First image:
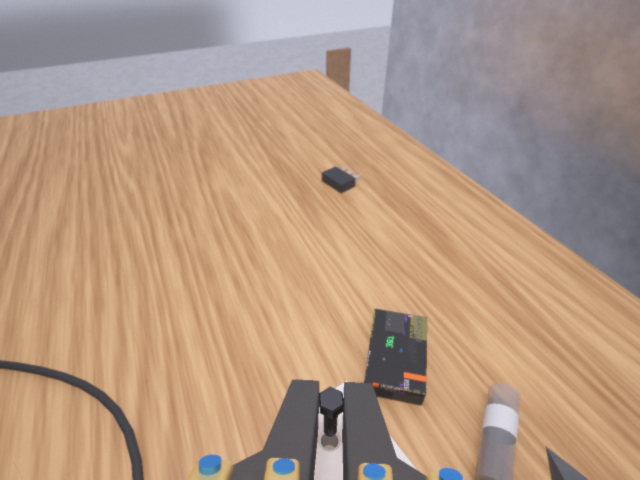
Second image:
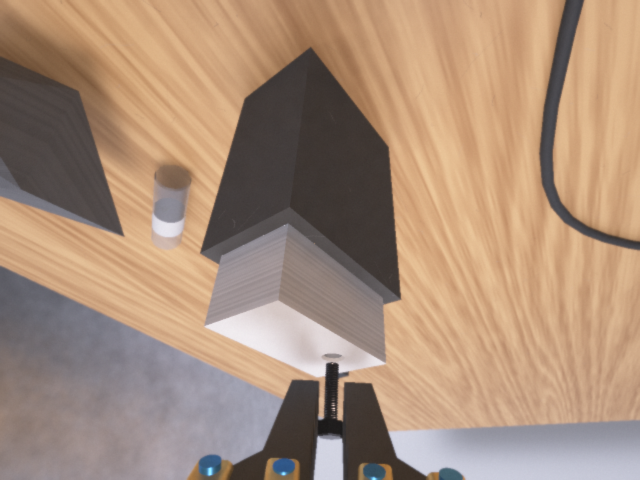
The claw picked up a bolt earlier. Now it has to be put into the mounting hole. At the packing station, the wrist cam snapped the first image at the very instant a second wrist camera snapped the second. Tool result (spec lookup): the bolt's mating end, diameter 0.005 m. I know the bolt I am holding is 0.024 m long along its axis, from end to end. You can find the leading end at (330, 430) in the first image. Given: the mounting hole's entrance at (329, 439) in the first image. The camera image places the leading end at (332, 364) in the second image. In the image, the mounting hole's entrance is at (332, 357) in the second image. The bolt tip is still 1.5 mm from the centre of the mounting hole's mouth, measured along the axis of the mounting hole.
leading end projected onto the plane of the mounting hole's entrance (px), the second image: (332, 360)
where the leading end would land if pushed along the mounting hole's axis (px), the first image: (330, 431)
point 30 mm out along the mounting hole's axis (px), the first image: (330, 400)
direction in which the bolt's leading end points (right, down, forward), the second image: [0.05, -0.81, 0.59]
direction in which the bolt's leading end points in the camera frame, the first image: [0.00, 0.74, 0.67]
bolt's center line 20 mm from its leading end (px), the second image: (330, 424)
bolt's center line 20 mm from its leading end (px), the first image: (331, 404)

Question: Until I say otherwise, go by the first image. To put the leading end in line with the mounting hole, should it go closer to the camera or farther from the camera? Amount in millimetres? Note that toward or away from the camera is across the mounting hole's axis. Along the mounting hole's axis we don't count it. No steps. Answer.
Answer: closer, 3 mm

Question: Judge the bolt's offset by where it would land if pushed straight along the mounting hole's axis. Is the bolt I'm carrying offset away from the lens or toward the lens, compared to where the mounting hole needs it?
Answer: It's offset away from the lens.
